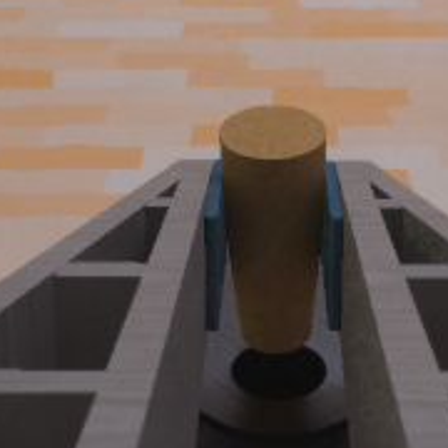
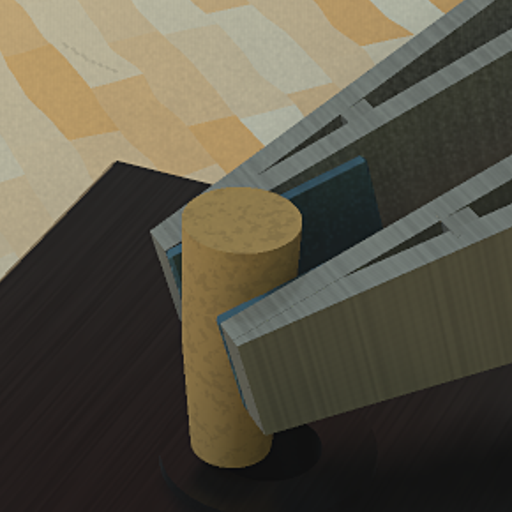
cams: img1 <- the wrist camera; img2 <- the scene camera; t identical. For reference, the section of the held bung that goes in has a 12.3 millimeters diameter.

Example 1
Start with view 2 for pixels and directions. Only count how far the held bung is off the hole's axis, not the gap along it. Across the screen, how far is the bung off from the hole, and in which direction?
4.4 mm to the left
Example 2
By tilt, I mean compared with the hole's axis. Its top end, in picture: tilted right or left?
right
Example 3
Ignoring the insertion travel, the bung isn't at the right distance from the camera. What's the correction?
Move it farther from the camera.
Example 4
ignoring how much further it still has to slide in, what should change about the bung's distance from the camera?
make it farther
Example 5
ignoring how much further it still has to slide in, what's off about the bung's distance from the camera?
it's too close
